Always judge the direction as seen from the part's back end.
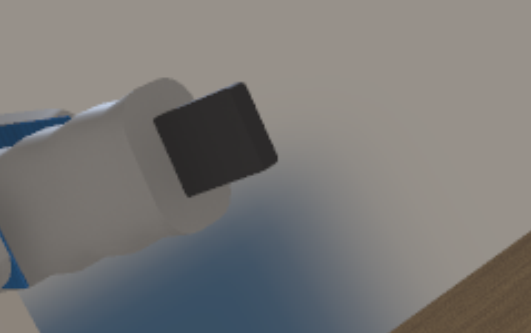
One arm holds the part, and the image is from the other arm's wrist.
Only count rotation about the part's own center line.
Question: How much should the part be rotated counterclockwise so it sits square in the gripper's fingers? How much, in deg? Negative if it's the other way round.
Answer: -12
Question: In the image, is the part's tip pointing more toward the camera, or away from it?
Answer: Toward
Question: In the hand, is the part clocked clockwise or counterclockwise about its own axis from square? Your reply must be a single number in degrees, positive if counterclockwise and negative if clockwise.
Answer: 12
